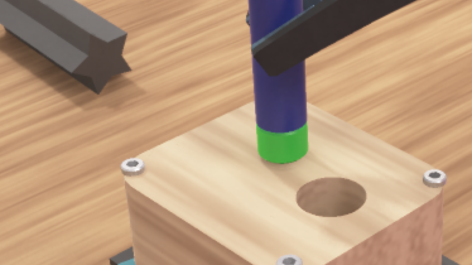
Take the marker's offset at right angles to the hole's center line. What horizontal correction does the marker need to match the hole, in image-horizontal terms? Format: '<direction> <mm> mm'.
right 13 mm

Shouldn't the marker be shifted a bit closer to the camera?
Yes

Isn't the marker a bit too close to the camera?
No
